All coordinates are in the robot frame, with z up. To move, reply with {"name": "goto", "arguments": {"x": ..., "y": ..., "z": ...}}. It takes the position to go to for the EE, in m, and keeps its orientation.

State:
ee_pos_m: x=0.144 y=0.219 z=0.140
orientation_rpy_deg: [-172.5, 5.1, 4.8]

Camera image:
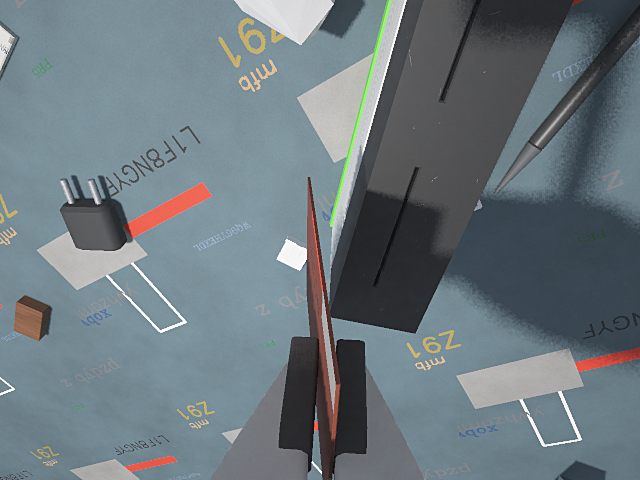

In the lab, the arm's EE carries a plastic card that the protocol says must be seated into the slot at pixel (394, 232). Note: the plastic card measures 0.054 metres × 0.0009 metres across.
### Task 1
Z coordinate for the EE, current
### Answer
0.140
